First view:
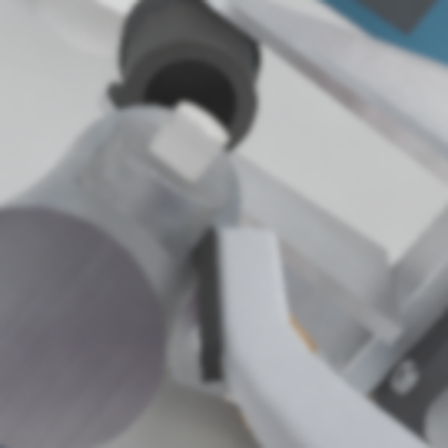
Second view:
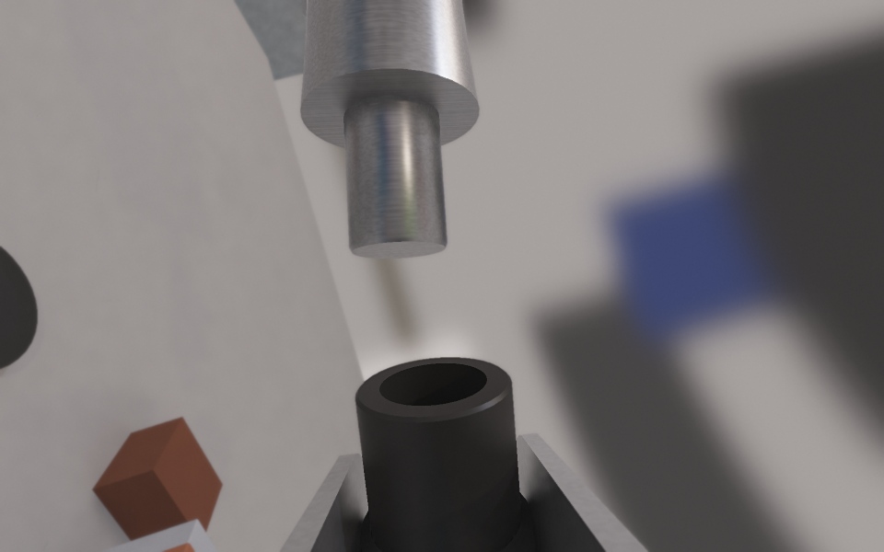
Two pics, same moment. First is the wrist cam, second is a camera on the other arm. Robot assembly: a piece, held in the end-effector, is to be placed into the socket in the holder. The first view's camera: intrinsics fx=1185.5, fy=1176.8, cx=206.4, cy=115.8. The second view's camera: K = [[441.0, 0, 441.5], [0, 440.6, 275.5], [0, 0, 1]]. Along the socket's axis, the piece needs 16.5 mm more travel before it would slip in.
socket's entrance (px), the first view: [189, 103]
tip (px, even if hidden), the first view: [176, 164]
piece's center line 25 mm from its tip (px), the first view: [130, 220]
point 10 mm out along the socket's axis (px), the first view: [189, 131]
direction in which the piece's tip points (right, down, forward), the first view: [0.17, -0.20, 0.97]
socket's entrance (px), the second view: [433, 382]
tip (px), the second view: [399, 250]
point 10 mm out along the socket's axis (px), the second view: [425, 302]
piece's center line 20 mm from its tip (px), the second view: [390, 91]
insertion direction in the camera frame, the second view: [0.09, 0.99, 0.14]
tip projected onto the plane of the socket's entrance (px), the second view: [412, 383]
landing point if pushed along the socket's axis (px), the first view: [177, 116]
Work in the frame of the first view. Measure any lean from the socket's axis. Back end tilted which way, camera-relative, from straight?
Toward the camera.
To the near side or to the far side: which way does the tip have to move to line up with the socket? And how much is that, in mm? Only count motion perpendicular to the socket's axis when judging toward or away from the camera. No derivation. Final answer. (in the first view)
1.9 mm to the near side
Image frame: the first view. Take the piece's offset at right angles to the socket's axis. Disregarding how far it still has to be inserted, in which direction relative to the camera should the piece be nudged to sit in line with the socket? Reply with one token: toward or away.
toward
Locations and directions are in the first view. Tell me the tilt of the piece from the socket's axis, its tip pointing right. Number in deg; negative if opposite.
11
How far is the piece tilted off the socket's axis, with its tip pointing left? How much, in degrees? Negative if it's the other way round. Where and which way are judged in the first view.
-11
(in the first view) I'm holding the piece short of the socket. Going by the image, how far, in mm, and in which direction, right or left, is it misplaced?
1.7 mm, left
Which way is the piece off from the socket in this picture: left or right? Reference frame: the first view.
left
